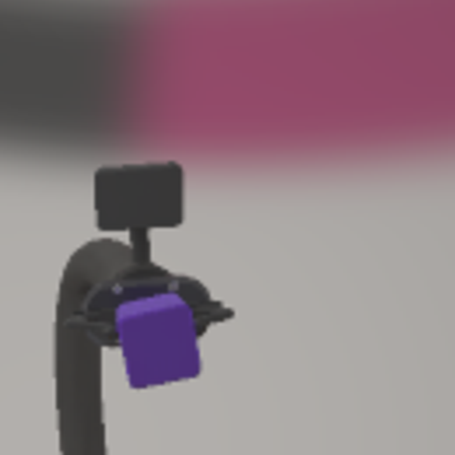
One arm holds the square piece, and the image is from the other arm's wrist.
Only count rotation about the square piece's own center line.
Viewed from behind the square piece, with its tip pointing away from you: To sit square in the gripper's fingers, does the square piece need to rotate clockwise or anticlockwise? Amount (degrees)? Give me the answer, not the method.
9 deg anticlockwise
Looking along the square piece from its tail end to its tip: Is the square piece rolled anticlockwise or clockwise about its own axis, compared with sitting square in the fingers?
Clockwise
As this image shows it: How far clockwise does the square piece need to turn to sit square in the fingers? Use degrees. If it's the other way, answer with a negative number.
+9
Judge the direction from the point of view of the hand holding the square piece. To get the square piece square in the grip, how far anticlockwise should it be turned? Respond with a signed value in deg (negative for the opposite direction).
+9
